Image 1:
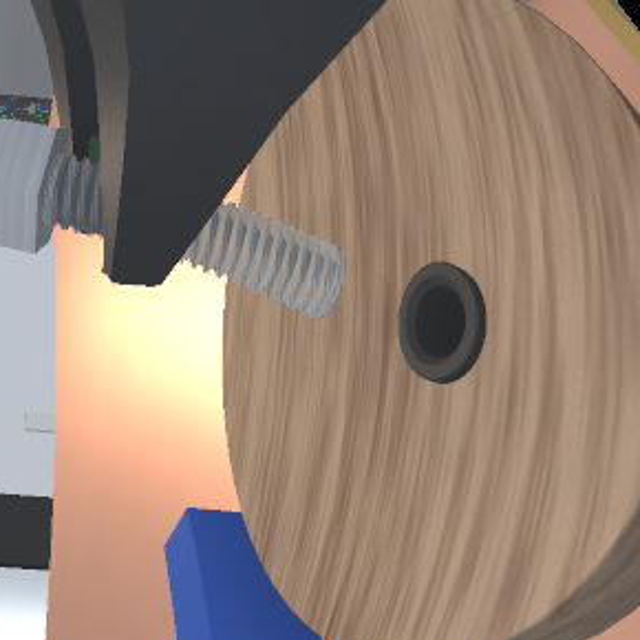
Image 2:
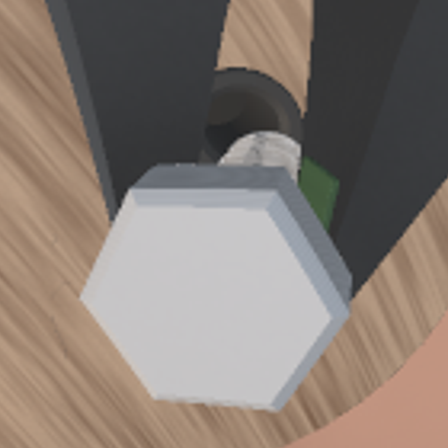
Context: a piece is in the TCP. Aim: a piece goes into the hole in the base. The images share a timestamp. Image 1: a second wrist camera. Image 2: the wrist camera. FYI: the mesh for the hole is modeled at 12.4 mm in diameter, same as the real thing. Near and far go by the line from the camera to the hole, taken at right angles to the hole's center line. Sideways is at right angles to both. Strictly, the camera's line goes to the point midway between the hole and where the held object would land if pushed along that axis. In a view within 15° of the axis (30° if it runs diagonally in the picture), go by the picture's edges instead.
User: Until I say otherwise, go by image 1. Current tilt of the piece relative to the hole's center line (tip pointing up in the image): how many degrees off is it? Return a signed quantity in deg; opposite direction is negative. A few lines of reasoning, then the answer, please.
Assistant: Tip at [329, 283]
30 mm back along its center line: [135, 209]
If it were straight, that would be at [138, 237]
The difference has a component of 28.3 px up in the image
At about 7.07 px/mm, that's 28.3 / 7.07 = 4.0 mm
Its rear end leans asin(4.0 / 30) = 8° that way, so its tip points down in the image
=> -8
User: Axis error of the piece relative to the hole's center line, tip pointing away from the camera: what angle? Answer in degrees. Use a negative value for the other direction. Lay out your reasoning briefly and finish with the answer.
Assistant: If it were straight, the piece would be seen about 55° from end-on
It's seen about 71° from end-on
Its rear end leans 71 - 55 = 16° away from the camera, so its tip points towards the camera
=> -16
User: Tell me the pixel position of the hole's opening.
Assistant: [434, 319]
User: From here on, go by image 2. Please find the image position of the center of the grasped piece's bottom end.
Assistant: [270, 171]
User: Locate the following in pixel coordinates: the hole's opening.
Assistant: [243, 128]
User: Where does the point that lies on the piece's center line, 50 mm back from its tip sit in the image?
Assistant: [213, 296]
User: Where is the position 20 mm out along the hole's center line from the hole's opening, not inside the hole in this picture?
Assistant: [270, 161]
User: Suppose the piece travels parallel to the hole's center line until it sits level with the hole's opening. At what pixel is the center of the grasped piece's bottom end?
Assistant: [239, 132]
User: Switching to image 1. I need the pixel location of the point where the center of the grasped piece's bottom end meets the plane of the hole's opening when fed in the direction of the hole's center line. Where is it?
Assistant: [430, 321]
